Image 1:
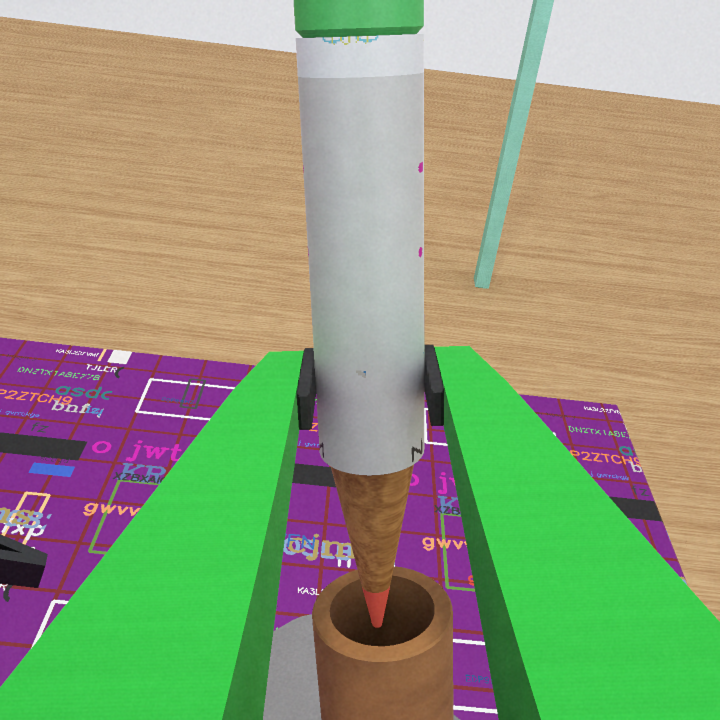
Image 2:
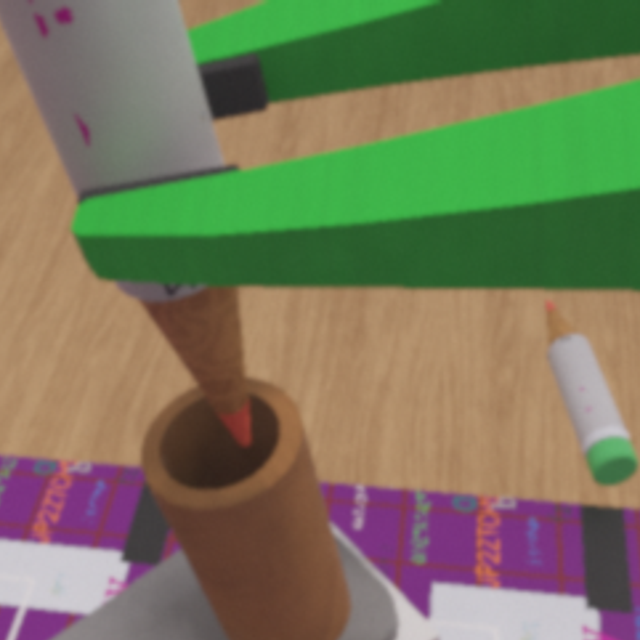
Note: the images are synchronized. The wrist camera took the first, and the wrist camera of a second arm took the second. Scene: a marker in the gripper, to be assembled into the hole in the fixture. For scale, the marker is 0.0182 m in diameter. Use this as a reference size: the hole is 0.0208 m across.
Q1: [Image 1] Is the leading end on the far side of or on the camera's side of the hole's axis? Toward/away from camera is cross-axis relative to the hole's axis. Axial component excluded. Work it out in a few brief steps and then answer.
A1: Image 1: leading end at (377, 624), hole at (382, 608)
Image 2: leading end at (245, 441), hole at (219, 439)
Let g be the gap along the axis, d the offset away from image 1's camera, and s the offset to the right in image 1
s ≈ -1.1 mm
In image 1 it looks -2.8 mm out along the axis: 0.76 g + 0.65 d = -2.8
In image 2 it looks 3.8 mm across the axis (right is positive): -0.92 d + 0.39 s = 3.8
Solving: g = 0.2 mm, d = -4.6 mm
Answer: Camera's side
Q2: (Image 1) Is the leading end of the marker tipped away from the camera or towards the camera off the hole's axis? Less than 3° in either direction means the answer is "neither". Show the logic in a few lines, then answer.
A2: If it were straight, the marker would be seen about 49° from end-on
It's seen about 49° from end-on
Its tail end leans 49 - 49 = 0°
Answer: neither
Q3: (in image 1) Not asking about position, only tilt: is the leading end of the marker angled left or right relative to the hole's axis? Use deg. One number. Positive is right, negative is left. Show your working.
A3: Leading end at (377, 624)
50 mm back along its center line: (370, 387)
If it were straight, that would be at (364, 388)
The difference has a component of 5.3 px right
At about 5.95 px/mm, that's 5.3 / 5.95 = 0.9 mm
Its tail end leans asin(0.9 / 50) = 1° that way, so its leading end points left
Answer: -1
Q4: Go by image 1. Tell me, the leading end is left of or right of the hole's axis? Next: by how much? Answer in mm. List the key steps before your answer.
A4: Leading end at (377, 624), hole at (382, 608)
Gap along the axis ≈ 0.2 mm
Pushed straight in, it lands at (377, 625)
Its miss has a component of 5.7 px left
Scale that way ≈ 5.13 px/mm
Offset = 5.7 / 5.13 = 1.1 mm
Answer: Left, 1.1 mm
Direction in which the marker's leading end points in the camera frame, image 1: [0.03, 0.92, 0.38]
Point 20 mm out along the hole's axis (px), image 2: (185, 353)
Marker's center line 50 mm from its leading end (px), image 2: (148, 173)
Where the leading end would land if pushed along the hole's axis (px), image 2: (245, 442)
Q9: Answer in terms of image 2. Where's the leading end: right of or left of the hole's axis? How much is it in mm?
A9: Right, 3.9 mm
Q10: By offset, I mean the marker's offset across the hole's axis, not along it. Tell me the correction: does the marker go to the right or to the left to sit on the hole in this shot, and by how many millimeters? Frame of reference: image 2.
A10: To the left, 3.9 millimeters
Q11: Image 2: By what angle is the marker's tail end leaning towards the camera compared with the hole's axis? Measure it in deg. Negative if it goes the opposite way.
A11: -1
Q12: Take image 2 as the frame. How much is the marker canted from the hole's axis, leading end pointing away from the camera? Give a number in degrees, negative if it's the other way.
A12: -1
